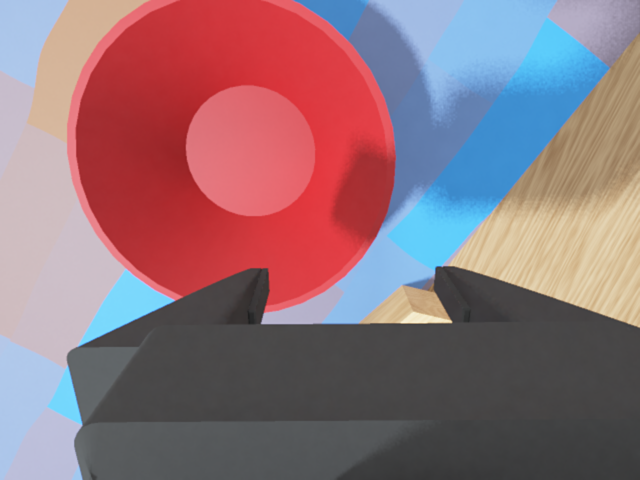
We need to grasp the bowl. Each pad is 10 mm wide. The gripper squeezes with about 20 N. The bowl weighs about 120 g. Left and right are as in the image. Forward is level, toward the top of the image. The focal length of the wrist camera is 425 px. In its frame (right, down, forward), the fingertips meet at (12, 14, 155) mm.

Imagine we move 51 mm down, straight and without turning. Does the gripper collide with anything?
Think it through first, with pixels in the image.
Path of the gripper's tip: (351, 278) to (344, 234)
Height above the table: 88 mm to 36 mm
Nothing is in the way.
Answer: No.
